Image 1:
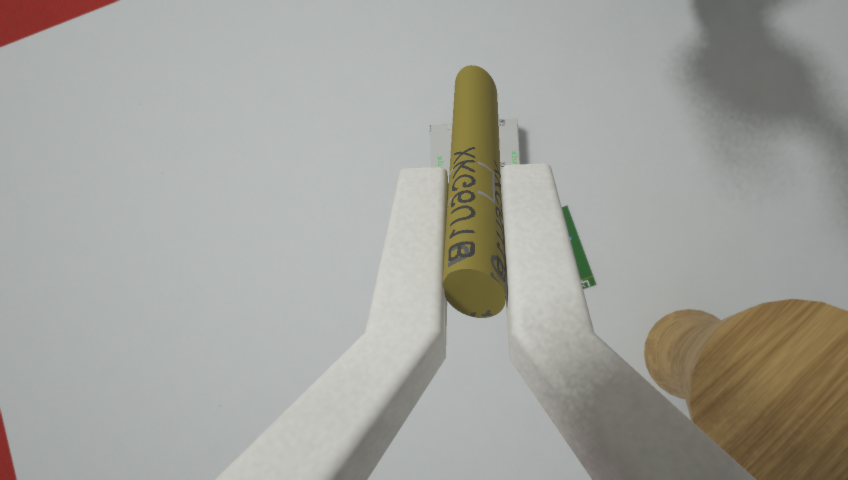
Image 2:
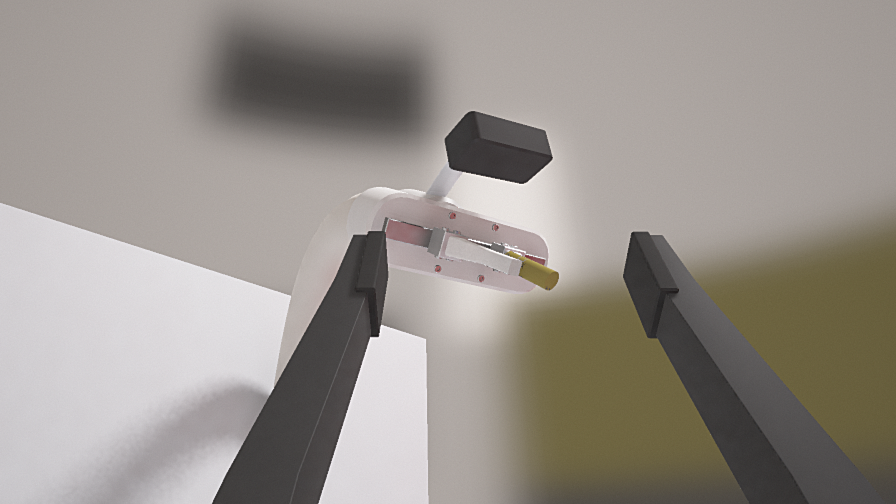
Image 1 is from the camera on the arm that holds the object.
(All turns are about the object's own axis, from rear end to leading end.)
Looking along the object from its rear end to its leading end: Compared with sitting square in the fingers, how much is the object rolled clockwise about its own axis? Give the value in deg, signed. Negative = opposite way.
-17

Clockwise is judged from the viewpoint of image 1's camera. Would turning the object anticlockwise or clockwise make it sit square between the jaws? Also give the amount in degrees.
clockwise, 17°

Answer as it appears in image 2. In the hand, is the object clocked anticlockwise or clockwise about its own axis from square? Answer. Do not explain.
clockwise

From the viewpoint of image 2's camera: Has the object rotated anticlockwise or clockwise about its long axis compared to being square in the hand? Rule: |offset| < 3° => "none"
clockwise
